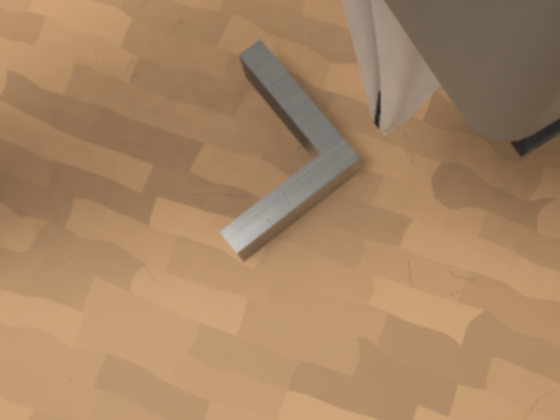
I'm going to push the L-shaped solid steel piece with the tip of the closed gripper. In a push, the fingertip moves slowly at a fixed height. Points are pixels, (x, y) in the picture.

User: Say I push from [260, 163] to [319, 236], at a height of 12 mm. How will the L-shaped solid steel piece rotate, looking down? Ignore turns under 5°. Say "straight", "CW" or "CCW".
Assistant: CCW
